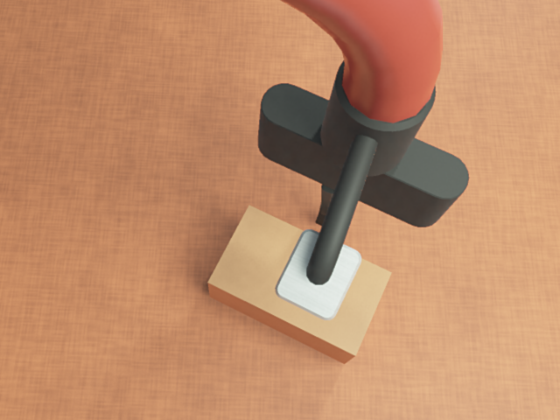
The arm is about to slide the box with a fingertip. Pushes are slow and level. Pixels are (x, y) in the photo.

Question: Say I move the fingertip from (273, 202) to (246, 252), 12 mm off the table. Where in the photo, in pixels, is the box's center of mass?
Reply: (297, 285)

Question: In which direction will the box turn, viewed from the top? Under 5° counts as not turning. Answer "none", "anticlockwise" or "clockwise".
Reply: anticlockwise
